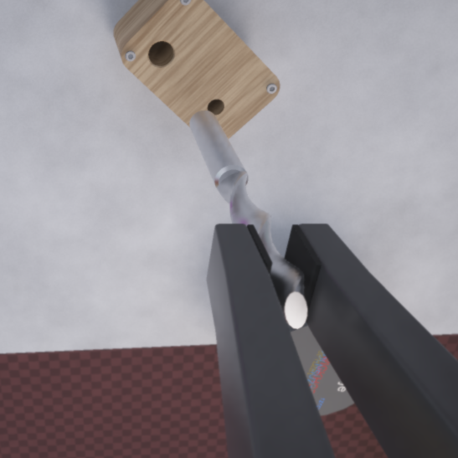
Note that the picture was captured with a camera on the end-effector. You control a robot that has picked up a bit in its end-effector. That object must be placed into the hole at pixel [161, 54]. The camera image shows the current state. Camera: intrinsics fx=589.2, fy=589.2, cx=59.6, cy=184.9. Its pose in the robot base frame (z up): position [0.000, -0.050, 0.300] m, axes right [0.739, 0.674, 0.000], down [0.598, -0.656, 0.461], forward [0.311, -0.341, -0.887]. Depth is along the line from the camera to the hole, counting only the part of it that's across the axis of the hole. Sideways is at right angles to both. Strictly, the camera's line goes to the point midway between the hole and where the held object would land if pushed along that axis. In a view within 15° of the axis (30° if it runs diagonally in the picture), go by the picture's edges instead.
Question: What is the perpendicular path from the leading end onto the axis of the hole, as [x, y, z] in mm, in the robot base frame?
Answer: [-16.6, 3.6, 0.0]

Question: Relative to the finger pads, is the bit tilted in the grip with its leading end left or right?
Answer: right

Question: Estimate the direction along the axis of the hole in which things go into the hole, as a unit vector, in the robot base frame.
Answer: [0.00, 0.00, -1.00]

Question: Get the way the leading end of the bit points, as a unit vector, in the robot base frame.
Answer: [0.02, 0.02, -1.00]

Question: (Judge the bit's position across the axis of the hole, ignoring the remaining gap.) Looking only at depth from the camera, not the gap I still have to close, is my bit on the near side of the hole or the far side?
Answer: It's on the far side.

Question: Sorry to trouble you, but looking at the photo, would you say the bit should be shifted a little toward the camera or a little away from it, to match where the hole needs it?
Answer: toward

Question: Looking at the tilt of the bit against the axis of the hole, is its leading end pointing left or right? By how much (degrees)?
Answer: 2° right
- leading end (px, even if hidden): [202, 122]
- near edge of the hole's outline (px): [155, 43]
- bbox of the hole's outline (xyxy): [148, 41, 173, 66]
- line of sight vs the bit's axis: 24°
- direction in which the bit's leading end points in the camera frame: [0.03, -0.46, 0.89]
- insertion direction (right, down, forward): [0.00, -0.46, 0.89]
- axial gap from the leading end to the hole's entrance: 53.2 mm
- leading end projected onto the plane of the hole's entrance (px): [179, 82]
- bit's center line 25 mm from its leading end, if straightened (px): [217, 146]
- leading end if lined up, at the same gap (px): [181, 89]
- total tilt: 2°
